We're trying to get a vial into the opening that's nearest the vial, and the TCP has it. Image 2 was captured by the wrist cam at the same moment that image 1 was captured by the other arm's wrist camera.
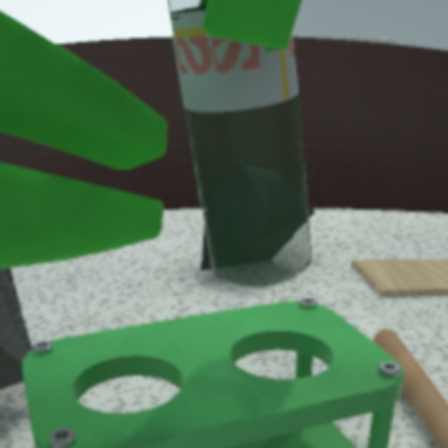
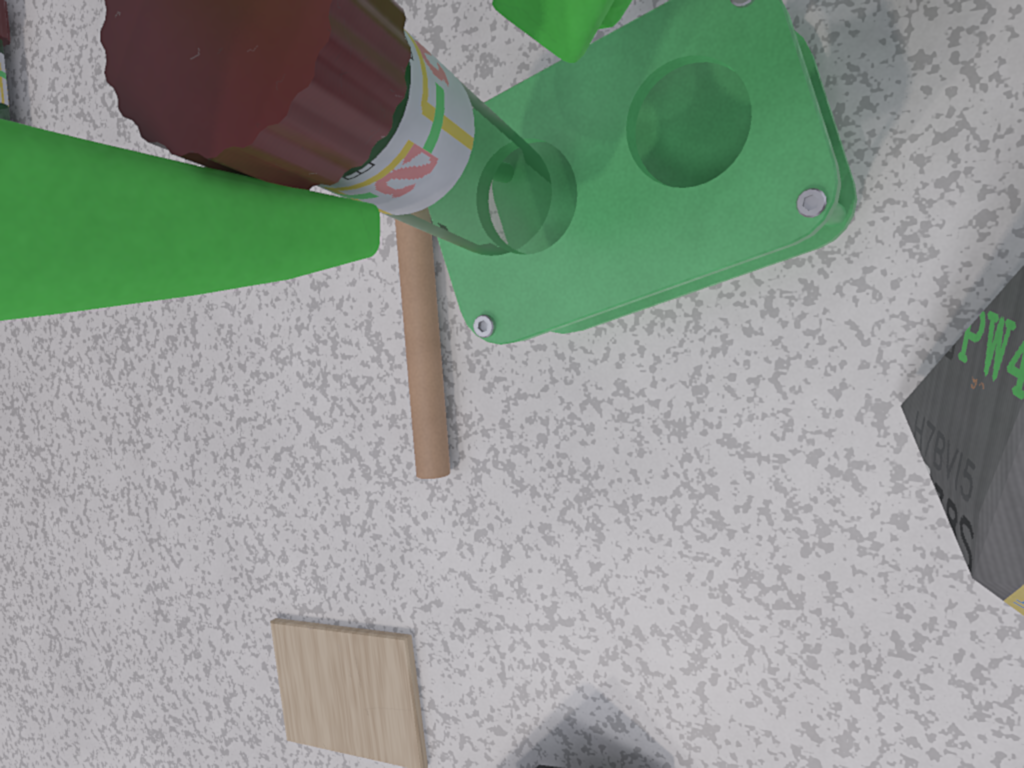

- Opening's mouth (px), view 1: [282, 353]
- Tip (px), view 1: [262, 264]
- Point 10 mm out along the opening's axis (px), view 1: [283, 312]
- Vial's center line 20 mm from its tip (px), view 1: [251, 177]
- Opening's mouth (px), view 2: [525, 197]
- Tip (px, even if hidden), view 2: [496, 197]
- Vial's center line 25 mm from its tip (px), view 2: [438, 159]
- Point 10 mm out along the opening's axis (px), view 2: [501, 193]
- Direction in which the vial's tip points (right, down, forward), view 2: [0.34, 0.01, 0.94]
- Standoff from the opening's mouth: 20.8 mm
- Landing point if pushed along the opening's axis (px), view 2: [546, 205]
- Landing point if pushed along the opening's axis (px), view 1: [260, 349]

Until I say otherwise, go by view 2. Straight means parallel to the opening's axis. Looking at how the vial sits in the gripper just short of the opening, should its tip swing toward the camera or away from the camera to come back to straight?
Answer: Its tip should swing 6° toward the camera.

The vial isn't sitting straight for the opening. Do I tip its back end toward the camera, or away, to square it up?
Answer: Away

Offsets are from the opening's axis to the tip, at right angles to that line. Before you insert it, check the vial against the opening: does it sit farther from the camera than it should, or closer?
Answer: Closer

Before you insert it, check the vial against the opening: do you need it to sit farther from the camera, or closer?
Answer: Farther

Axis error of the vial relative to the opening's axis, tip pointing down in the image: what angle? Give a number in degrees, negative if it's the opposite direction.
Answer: 10

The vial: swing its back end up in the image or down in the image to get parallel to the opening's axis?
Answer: Down
